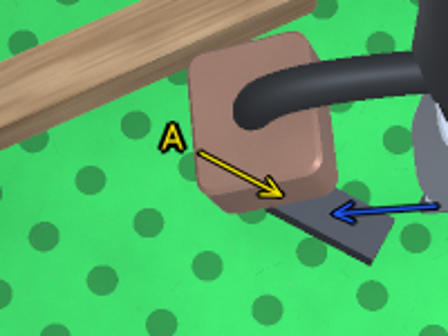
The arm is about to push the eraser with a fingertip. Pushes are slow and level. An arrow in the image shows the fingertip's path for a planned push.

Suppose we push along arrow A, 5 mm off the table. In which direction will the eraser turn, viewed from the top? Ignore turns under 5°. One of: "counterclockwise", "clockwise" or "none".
none
